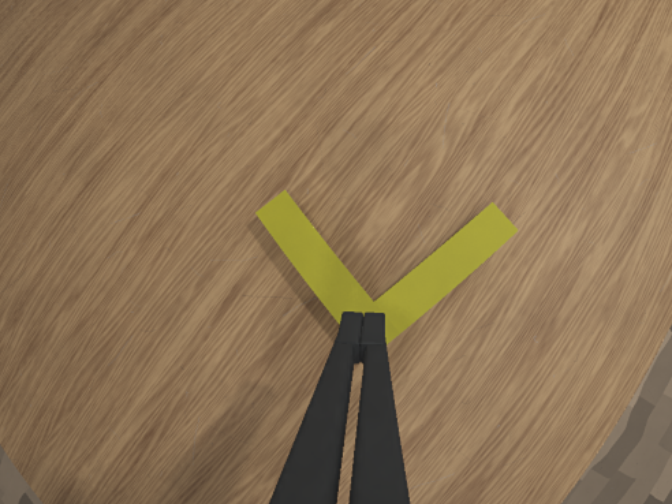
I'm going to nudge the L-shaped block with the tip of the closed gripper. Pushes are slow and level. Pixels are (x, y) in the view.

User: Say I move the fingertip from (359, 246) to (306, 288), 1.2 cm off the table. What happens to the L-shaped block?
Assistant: It slides, and turns counterclockwise by about 15° (seen from above).
